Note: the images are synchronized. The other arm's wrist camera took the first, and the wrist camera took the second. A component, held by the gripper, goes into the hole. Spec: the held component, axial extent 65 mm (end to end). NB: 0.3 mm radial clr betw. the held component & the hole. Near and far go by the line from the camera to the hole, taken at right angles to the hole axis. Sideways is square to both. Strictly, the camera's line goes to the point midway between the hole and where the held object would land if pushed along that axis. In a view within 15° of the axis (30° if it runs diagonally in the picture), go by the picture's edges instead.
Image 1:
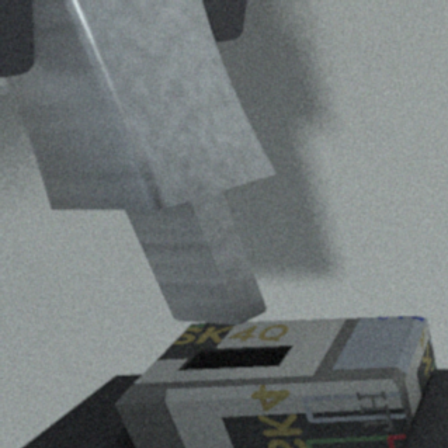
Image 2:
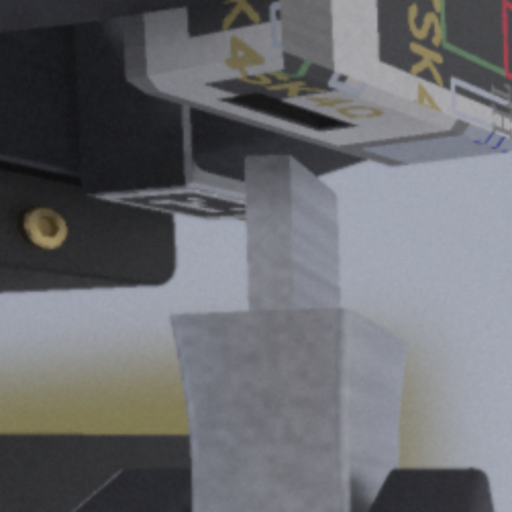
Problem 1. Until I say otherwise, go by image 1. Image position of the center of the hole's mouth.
[237, 357]
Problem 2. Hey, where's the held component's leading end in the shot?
[221, 316]
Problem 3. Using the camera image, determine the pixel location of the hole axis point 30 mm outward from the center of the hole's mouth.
[127, 48]
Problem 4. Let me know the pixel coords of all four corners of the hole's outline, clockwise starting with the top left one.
[197, 350], [290, 346], [277, 365], [180, 369]
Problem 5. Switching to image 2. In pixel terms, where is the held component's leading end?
[293, 175]
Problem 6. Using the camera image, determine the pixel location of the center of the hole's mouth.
[291, 113]
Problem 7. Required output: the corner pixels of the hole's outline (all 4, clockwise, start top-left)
[220, 99], [258, 93], [355, 125], [320, 131]
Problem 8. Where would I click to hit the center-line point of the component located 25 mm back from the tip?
[302, 480]
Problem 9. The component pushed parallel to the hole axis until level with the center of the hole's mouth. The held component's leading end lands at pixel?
[290, 113]
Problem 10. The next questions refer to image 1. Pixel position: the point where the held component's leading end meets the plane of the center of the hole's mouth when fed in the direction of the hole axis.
[236, 357]
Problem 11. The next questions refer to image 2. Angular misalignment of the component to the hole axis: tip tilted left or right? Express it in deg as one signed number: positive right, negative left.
1
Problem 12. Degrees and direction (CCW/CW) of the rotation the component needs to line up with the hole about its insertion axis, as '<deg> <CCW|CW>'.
25 CCW
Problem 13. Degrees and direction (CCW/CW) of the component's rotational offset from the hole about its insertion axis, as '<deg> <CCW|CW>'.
25 CW
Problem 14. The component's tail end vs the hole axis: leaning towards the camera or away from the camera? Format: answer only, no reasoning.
towards
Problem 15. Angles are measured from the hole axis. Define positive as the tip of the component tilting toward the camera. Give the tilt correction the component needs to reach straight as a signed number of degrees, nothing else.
7
